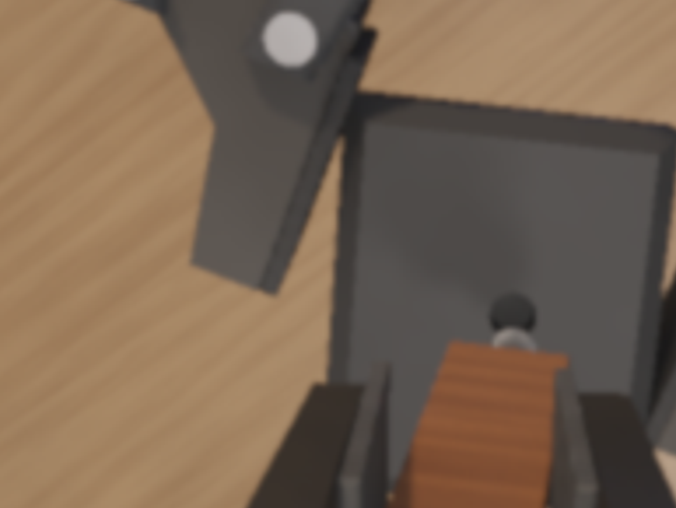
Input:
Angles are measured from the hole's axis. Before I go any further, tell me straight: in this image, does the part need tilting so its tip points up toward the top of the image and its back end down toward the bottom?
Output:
No
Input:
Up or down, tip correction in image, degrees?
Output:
Down 8°
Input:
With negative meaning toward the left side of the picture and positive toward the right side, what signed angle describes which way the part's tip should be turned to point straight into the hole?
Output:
-6°
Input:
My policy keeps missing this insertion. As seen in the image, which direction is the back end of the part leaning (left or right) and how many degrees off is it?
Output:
Left, 6 degrees
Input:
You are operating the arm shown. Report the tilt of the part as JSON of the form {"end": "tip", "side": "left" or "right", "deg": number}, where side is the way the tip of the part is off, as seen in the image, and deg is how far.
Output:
{"end": "tip", "side": "right", "deg": 6}
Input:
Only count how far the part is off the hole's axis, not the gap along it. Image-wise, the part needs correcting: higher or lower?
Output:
Higher
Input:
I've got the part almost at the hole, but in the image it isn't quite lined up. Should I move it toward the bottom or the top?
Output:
top
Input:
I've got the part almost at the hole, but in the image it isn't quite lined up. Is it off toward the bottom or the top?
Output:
bottom
